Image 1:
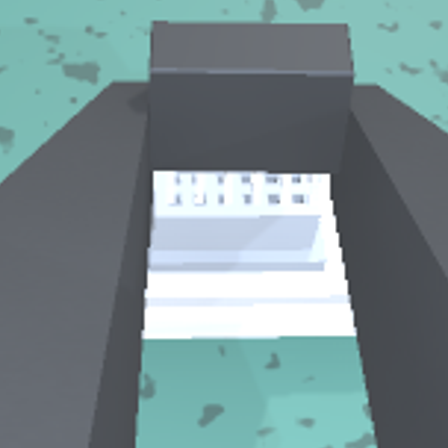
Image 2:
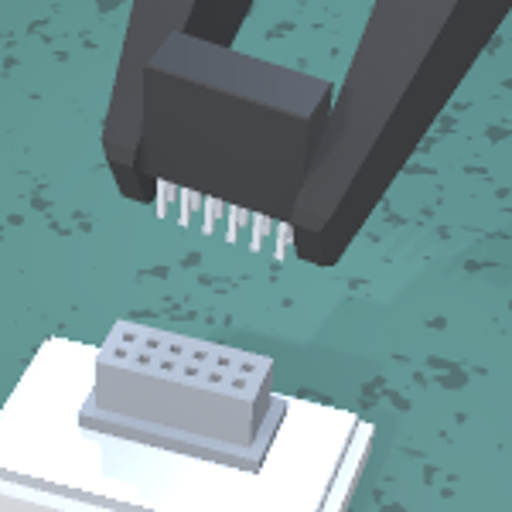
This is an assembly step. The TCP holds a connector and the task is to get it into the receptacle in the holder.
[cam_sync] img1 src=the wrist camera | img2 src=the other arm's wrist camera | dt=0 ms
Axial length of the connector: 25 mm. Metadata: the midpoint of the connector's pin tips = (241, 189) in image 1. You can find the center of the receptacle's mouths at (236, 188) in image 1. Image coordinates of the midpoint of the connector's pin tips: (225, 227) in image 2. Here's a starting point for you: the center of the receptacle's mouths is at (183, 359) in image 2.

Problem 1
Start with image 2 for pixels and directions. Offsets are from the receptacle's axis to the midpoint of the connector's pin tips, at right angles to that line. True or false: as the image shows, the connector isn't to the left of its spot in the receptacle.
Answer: True
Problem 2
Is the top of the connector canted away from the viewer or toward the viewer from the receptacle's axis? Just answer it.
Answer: Toward
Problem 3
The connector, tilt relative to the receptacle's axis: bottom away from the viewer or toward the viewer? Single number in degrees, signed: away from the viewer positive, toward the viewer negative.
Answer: 5
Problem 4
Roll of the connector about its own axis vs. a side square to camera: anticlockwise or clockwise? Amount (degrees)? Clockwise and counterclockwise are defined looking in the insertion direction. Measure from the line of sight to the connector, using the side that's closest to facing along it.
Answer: 20° clockwise
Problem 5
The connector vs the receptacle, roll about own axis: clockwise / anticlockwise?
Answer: Clockwise
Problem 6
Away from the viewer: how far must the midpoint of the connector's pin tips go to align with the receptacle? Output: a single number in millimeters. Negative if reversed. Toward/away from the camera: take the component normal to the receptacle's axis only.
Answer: -9.6
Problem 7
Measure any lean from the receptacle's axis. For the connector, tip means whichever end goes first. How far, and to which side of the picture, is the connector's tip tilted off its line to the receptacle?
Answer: 2° to the left
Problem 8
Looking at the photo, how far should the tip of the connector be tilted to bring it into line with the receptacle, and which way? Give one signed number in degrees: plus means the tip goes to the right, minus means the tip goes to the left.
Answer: 2°
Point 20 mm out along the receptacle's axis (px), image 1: (252, 98)
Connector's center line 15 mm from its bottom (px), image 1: (246, 108)
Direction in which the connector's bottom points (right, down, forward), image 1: [0.00, 0.72, 0.70]
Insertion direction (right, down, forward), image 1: [-0.07, 0.67, 0.74]
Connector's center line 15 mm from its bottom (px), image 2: (233, 138)
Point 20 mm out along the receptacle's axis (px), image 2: (185, 243)
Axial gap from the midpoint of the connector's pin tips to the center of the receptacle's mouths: 15.1 mm
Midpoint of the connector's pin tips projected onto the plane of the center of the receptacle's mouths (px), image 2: (222, 314)
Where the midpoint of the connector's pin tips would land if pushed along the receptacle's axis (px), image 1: (229, 254)
